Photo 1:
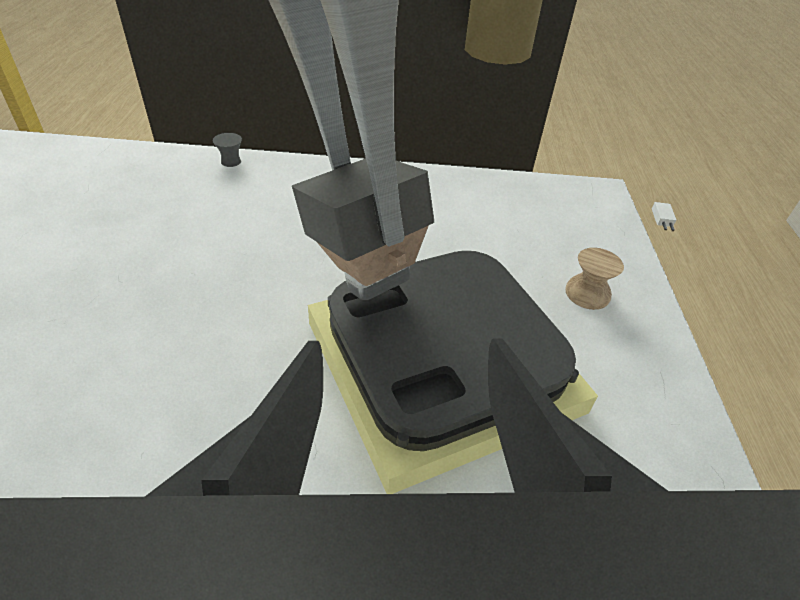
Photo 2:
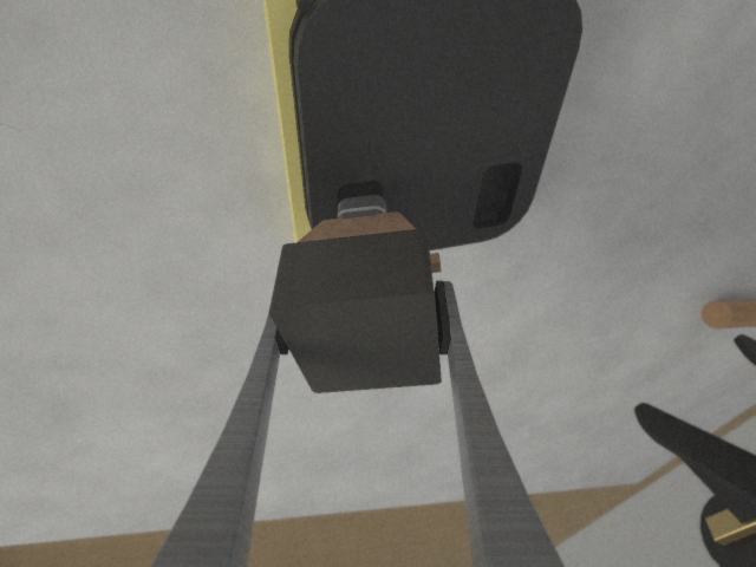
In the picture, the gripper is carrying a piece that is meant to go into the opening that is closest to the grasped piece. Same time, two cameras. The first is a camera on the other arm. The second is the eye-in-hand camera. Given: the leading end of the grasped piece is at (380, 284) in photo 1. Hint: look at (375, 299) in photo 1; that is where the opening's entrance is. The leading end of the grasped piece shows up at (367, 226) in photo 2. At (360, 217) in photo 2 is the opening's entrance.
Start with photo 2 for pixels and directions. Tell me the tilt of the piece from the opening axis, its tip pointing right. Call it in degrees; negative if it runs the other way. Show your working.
Tip at (367, 226)
50 mm back along its center line: (364, 338)
If it were straight, that would be at (413, 322)
The difference has a component of 50.7 px left
At about 3.38 px/mm, that's 50.7 / 3.38 = 15.0 mm
Its rear end leans asin(15.0 / 50) = 17° that way, so its tip points right
Answer: 17
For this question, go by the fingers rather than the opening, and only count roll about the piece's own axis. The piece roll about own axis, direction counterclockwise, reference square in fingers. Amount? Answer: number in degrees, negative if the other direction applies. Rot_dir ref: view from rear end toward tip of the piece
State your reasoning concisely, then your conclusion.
Across its tip, its midline runs from (346, 228) to (388, 224)
Square in the fingers, that would run from (345, 226) to (388, 226)
So it's rolled about 9° counterclockwise
Answer: 9
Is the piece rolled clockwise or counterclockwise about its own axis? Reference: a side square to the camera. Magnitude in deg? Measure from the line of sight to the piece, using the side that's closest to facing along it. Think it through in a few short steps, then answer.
Across its tip, its midline runs from (346, 228) to (388, 224)
Square to the camera, that would run from (345, 225) to (388, 226)
So it's rolled about 10° counterclockwise
Answer: 10° counterclockwise
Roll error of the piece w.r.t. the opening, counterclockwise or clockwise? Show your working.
Across its tip, its midline runs from (346, 228) to (388, 224)
Matched to the opening, that would run from (345, 225) to (388, 227)
So it's rolled about 11° counterclockwise
Answer: counterclockwise
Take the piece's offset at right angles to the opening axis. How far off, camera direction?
2.0 mm too close to the camera.
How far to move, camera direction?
2.0 mm away from the camera.
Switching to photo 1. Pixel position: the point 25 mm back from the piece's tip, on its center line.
(370, 238)
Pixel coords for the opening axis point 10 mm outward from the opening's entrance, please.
(376, 284)
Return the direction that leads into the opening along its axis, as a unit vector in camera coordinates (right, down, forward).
[-0.07, 0.71, 0.70]
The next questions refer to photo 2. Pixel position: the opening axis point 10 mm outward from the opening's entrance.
(367, 231)
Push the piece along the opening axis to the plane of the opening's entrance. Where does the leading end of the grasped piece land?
(360, 212)
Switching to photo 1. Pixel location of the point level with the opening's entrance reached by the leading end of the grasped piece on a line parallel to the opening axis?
(379, 297)
